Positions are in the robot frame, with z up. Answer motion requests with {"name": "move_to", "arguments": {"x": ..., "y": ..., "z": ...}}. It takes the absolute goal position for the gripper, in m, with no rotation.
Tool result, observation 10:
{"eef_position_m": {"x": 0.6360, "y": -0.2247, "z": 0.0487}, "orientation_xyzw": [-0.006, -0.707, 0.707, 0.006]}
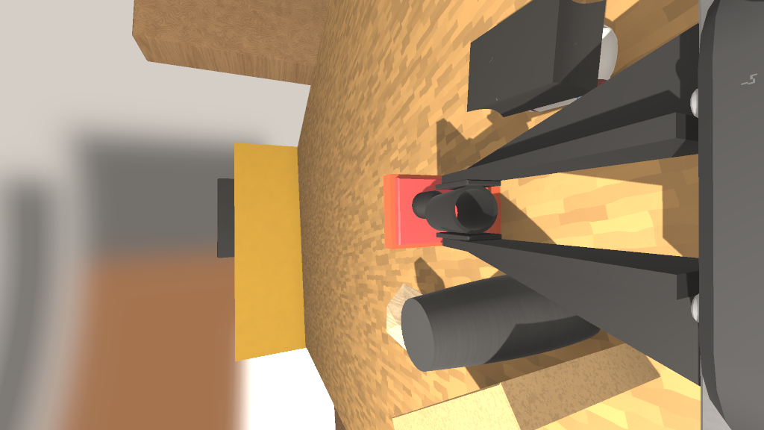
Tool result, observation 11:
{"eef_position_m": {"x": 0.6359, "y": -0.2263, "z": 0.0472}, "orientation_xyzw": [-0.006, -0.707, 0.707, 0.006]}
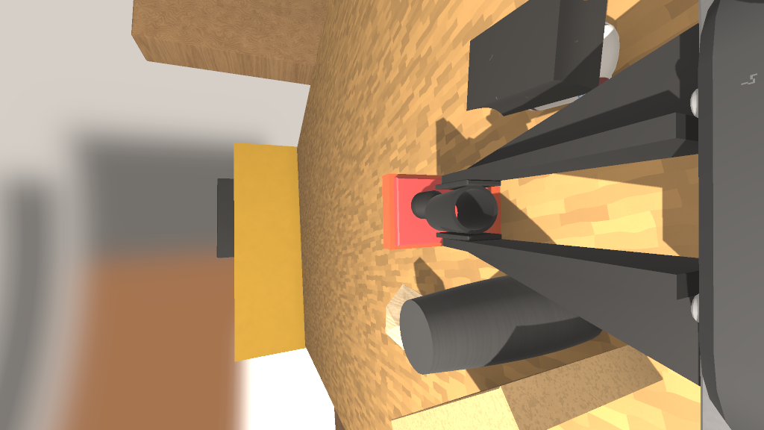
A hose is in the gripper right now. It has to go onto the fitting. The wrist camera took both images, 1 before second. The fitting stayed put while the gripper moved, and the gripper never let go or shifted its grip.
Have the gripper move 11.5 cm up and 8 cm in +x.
{"name": "move_to", "arguments": {"x": 0.7159, "y": -0.2263, "z": 0.1622}}

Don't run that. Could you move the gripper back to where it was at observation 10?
{"name": "move_to", "arguments": {"x": 0.6360, "y": -0.2247, "z": 0.0487}}
